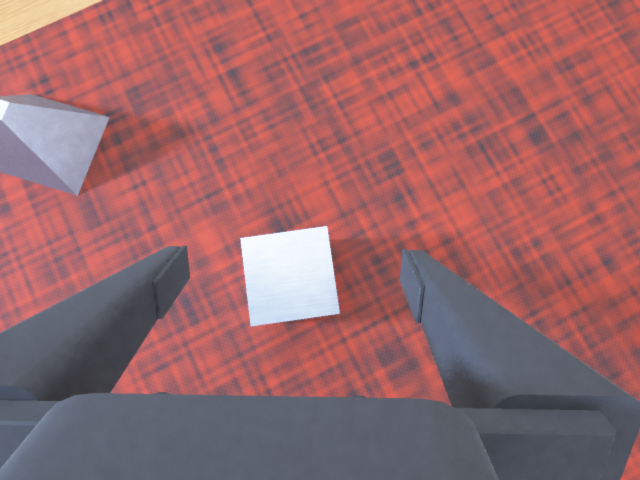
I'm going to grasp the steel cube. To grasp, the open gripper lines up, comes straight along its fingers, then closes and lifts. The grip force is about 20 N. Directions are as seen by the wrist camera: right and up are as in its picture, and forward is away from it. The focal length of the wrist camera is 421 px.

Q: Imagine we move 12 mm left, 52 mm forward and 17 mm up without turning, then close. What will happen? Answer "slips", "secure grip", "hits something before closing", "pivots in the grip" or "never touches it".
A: secure grip

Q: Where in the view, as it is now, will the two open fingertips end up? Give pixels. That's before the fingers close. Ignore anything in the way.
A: (196, 222) and (356, 225)
